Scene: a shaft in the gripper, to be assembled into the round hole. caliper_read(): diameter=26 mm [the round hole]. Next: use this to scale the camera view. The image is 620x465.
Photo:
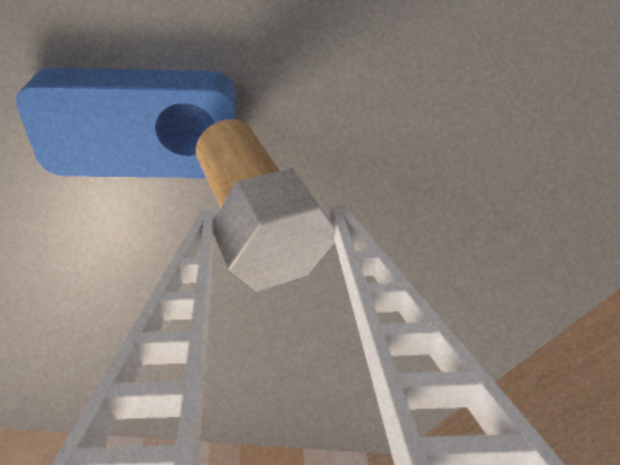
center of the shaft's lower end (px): [225, 146]
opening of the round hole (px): [186, 130]
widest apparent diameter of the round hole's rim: 62 px
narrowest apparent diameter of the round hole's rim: 52 px
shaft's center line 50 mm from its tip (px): [273, 230]
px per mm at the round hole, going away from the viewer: 2.0
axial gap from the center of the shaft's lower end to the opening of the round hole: 6.6 mm
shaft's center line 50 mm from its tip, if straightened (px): [221, 232]
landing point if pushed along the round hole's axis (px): [226, 137]
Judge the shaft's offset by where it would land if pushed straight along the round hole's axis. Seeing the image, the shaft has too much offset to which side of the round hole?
The right
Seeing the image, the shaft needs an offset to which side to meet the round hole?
The left
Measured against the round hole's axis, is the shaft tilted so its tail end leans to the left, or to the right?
right
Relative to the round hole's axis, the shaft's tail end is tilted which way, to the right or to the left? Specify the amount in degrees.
right, 20 deg
